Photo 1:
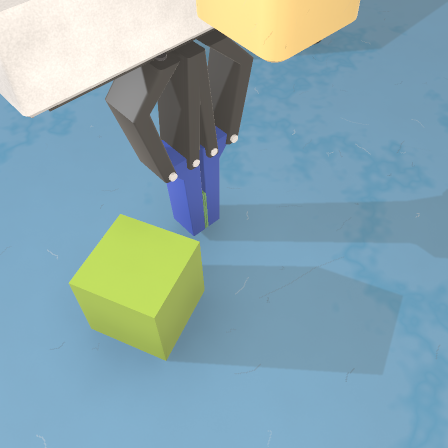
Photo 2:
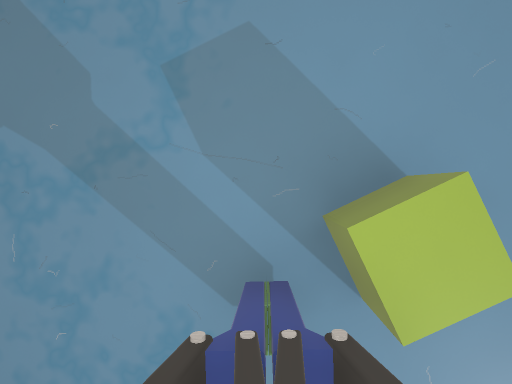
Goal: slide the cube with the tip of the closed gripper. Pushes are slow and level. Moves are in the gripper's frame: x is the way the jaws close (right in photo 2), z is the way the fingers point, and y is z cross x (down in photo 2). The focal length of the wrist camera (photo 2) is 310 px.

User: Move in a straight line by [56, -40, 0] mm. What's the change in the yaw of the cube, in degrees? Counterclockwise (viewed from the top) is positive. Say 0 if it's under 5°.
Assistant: -24
